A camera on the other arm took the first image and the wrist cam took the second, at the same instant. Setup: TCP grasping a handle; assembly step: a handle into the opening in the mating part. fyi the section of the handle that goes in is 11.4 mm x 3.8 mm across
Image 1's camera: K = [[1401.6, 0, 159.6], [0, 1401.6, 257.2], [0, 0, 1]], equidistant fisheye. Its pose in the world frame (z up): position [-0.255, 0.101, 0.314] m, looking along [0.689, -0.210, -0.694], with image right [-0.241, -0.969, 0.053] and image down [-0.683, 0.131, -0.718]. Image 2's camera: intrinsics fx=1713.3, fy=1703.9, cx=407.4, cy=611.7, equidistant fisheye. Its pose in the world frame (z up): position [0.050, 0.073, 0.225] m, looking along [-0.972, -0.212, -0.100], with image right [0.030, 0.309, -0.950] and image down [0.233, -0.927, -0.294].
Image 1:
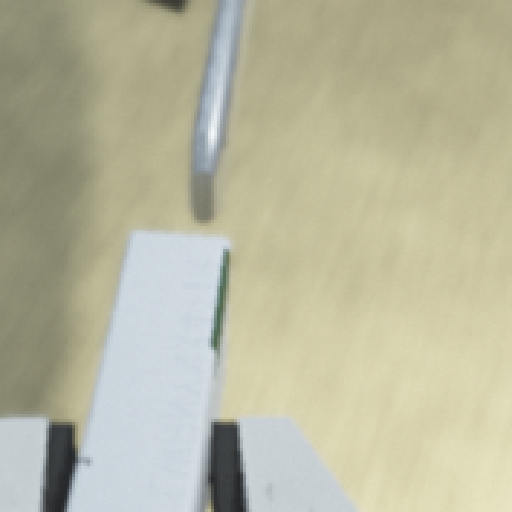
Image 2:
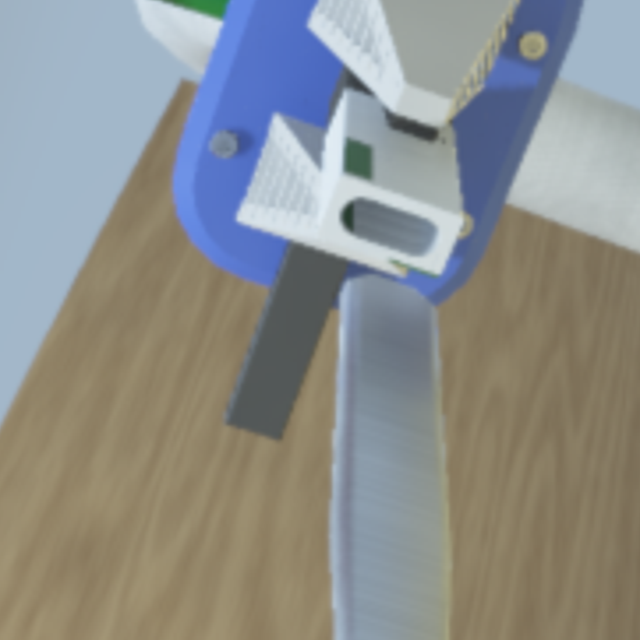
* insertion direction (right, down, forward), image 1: [-0.12, 0.61, -0.78]

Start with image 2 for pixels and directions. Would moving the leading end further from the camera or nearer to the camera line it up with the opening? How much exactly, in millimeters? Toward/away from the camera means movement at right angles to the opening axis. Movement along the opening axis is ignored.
nearer, 0.5 mm
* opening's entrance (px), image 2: (389, 227)
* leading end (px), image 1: (203, 198)
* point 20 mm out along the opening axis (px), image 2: (390, 292)
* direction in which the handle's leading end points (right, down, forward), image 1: [-0.12, 0.61, -0.78]
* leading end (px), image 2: (389, 288)
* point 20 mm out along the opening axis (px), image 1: (200, 185)
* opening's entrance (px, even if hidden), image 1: (179, 306)
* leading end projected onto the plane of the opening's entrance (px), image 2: (389, 231)
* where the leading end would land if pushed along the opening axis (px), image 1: (184, 308)
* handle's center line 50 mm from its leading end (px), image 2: (390, 513)
